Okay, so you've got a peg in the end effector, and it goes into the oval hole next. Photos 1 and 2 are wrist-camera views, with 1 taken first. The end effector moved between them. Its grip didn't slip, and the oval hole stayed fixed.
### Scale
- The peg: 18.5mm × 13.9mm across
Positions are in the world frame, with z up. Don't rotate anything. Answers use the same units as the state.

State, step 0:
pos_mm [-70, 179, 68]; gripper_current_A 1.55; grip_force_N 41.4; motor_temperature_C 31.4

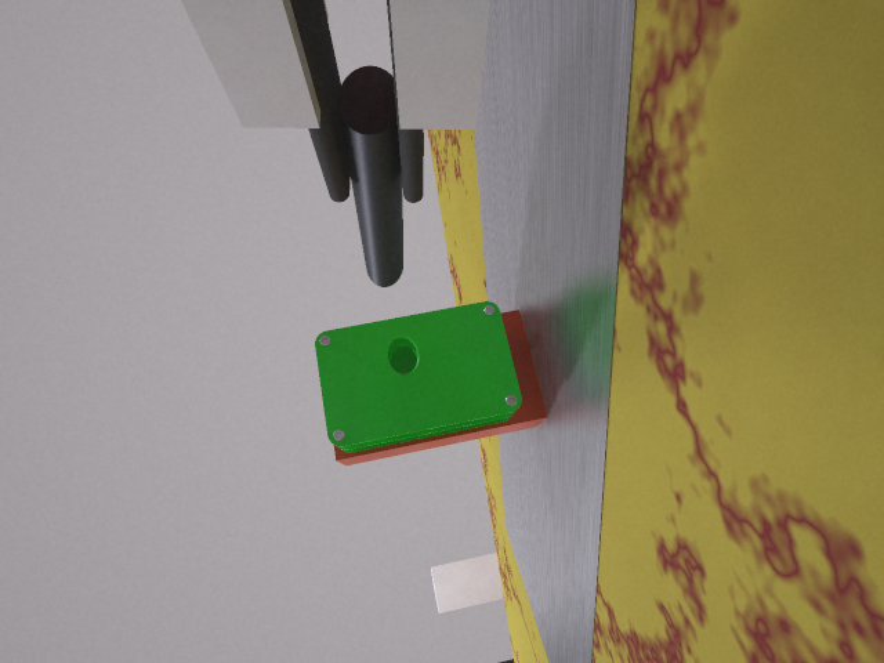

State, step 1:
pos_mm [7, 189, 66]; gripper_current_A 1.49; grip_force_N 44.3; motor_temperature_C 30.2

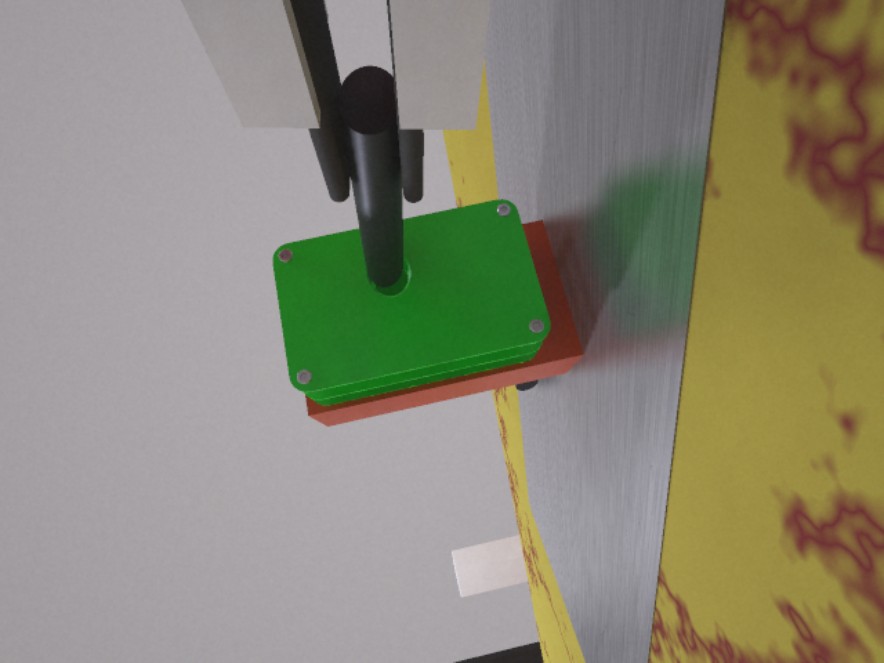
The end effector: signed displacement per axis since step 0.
[77, 10, -2]
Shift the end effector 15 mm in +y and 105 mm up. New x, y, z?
[7, 204, 171]
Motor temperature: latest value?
30.2 C
